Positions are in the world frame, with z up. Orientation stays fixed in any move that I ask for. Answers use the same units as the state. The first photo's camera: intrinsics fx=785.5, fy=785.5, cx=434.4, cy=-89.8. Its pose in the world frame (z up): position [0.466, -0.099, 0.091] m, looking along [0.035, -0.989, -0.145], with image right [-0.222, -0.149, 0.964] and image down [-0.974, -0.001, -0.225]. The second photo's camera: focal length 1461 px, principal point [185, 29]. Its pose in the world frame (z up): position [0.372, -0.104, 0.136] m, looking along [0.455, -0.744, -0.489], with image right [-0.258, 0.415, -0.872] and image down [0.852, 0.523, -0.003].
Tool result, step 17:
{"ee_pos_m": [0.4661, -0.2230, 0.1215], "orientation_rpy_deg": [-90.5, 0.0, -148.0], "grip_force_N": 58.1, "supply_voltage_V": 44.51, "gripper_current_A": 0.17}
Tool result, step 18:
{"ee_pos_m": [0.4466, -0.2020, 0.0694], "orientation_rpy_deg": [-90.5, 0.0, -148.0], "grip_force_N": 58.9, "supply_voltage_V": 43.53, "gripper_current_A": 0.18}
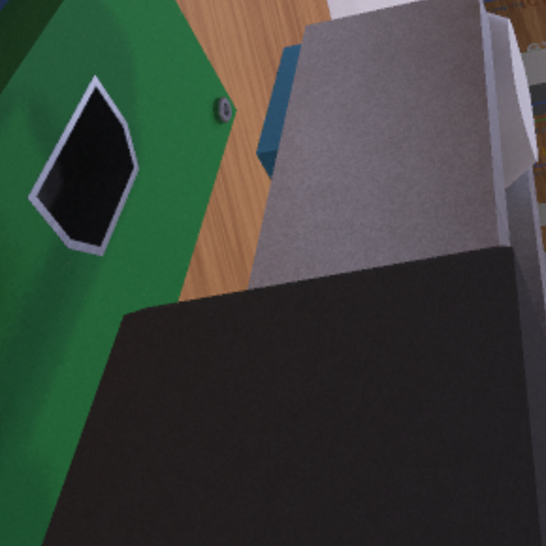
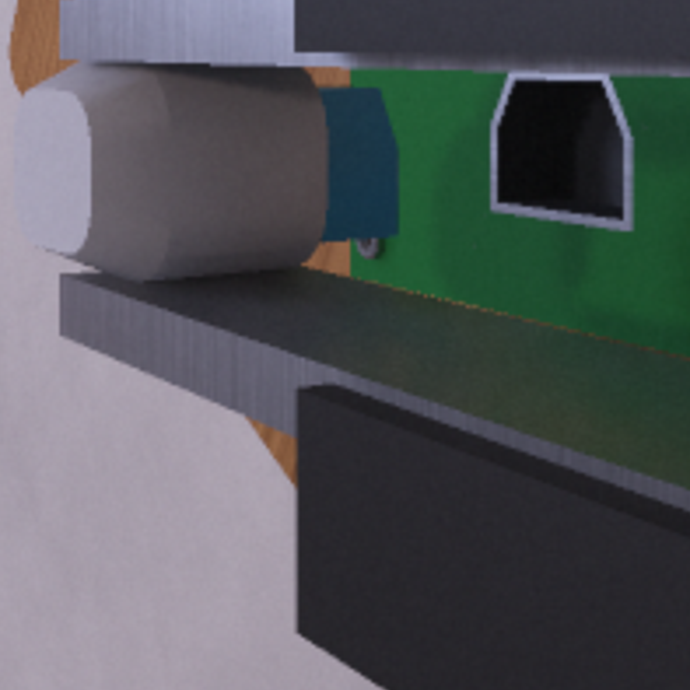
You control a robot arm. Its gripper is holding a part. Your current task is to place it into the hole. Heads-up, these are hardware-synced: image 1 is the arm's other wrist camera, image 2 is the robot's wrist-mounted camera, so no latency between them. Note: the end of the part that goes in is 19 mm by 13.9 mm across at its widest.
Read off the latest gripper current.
0.18 A
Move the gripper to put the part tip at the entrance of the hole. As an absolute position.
[0.4466, -0.2020, 0.0405]
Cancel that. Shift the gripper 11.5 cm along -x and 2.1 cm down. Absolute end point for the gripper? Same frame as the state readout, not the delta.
[0.3316, -0.2020, 0.0484]
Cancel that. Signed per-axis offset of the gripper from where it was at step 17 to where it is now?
[-0.0195, 0.0210, -0.0521]
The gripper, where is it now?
[0.4466, -0.2020, 0.0694]
